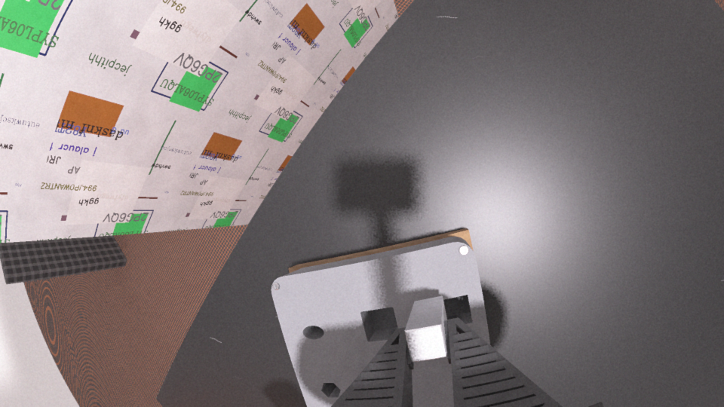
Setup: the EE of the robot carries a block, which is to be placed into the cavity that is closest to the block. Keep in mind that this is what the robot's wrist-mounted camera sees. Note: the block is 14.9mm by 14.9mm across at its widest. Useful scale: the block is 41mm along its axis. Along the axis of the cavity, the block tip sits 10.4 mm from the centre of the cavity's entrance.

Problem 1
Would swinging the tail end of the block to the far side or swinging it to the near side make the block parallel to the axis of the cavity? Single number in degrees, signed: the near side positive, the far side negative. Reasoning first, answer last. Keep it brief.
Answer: Tip at [431, 311]
30 mm back along its center line: [427, 333]
If it were straight, that would be at [427, 333]
The difference has a component of 0.0 px to the near side
At about 2.06 px/mm, that's 0.0 / 2.06 = 0.0 mm
Its tail end leans asin(0.0 / 30) = 0° that way
=> 0
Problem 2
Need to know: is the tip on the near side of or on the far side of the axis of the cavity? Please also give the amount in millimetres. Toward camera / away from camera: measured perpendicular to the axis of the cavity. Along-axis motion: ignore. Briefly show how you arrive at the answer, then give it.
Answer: Tip at [431, 311], cavity at [455, 312]
Gap along the axis ≈ 10.4 mm
Pushed straight in, it lands at [432, 305]
Its miss has a component of 7.2 px to the near side
Scale that way ≈ 1.67 px/mm
Offset = 7.2 / 1.67 = 4.3 mm
=> near side, 4.3 mm
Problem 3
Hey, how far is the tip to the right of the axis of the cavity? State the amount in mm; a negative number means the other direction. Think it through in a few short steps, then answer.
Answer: Tip at [431, 311], cavity at [455, 312]
Gap along the axis ≈ 10.4 mm
Pushed straight in, it lands at [432, 305]
Its miss has a component of 23.3 px left
Scale that way ≈ 1.78 px/mm
Offset = 23.3 / 1.78 = 13.1 mm
=> -13.1
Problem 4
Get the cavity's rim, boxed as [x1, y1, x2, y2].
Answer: [437, 294, 472, 328]
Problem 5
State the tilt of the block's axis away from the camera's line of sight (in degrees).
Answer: 20°
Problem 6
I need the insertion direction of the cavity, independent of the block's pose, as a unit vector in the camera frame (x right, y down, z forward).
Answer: [0.26, 0.01, 0.97]
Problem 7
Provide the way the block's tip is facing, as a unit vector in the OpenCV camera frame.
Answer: [0.26, 0.01, 0.97]
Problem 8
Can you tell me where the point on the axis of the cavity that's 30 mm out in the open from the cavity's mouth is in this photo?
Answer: [456, 333]
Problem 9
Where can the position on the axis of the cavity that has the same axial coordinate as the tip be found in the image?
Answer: [455, 318]
